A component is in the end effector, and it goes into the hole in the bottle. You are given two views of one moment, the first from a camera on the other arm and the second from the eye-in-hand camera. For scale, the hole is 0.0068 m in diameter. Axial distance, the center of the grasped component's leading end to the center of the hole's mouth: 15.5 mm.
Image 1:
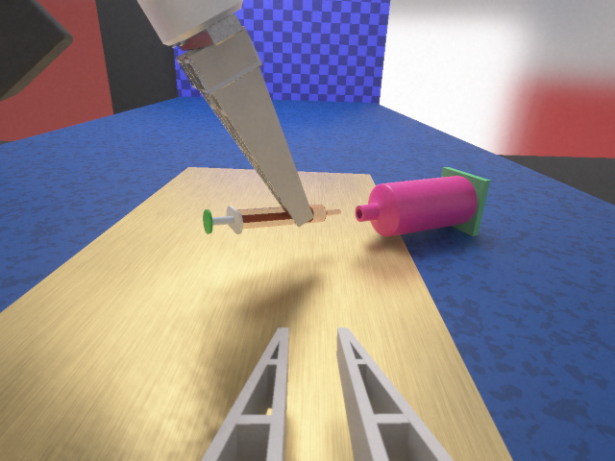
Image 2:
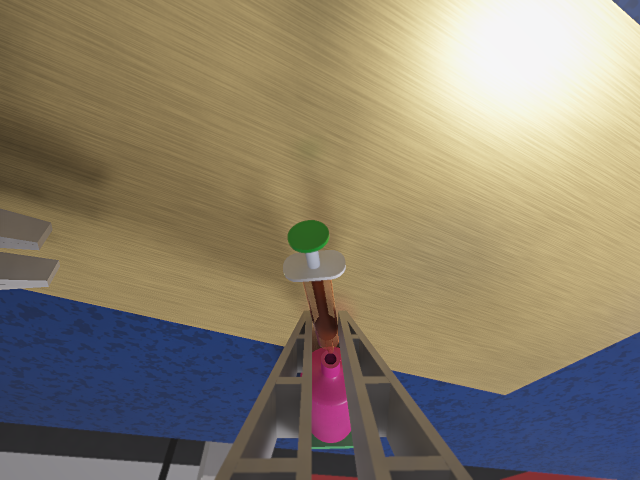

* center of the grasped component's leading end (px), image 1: (339, 211)
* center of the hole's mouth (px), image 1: (359, 213)
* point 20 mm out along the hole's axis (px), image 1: (333, 217)
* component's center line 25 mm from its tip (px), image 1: (306, 214)
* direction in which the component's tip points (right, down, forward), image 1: [0.86, -0.09, 0.50]
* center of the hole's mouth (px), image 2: (330, 358)
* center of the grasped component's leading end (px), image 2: (330, 350)
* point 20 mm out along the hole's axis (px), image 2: (330, 340)
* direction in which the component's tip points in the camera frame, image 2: [0.11, 0.69, 0.72]
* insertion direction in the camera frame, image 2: [0.02, 0.75, 0.66]
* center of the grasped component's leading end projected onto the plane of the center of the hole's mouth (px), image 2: (330, 364)
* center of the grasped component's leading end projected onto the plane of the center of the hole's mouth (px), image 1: (359, 209)

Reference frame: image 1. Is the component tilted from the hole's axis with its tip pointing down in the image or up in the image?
down

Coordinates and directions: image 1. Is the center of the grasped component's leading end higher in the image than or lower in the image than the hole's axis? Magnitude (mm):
3 mm higher

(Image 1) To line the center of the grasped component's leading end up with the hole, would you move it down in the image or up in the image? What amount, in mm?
3 mm down

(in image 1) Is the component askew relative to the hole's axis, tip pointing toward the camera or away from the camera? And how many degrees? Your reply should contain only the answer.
7° away

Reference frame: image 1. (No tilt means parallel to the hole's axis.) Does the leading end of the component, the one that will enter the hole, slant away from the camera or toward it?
away
